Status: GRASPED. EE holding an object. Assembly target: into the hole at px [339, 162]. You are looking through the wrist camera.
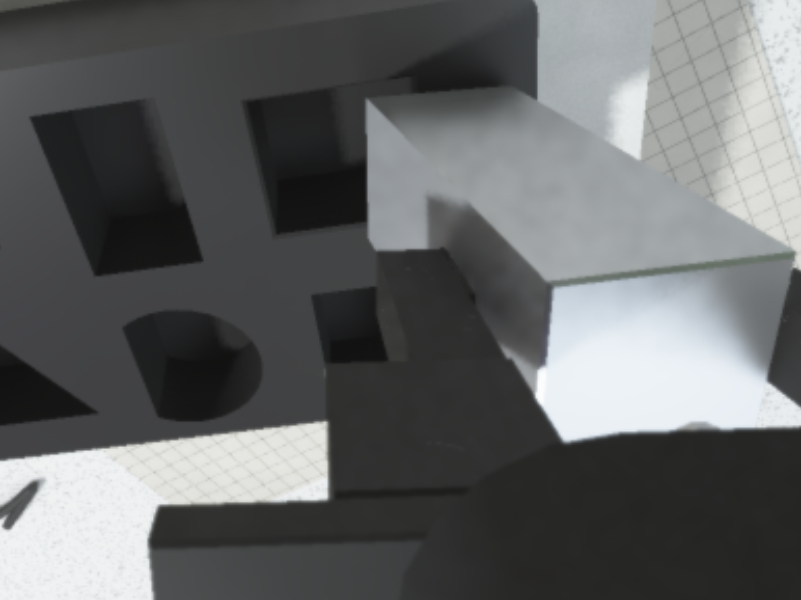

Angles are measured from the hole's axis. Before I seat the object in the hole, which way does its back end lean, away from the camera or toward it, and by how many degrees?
Toward the camera, by 12 degrees.
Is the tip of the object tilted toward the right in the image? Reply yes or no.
no
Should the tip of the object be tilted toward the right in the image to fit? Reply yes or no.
yes
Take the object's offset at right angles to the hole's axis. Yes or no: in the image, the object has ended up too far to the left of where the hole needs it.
No
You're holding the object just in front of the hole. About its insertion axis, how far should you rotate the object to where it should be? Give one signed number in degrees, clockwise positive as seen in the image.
-8°
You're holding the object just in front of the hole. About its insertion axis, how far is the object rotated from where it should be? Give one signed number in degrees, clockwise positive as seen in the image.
+8°
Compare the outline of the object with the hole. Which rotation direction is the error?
Clockwise
